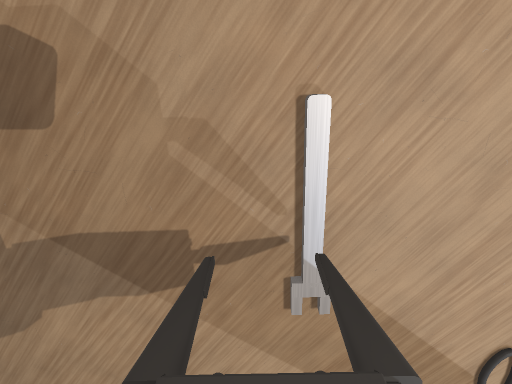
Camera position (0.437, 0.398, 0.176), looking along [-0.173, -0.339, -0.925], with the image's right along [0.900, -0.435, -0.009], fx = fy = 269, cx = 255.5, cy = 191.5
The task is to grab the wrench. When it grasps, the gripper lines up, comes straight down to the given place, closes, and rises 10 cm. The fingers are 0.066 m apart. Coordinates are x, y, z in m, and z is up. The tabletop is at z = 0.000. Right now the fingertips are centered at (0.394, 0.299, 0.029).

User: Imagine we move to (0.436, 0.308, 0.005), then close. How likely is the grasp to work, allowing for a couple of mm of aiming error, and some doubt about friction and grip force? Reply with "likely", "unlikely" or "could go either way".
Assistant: likely

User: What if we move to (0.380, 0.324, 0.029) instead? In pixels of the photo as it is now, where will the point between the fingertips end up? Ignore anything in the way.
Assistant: (227, 236)
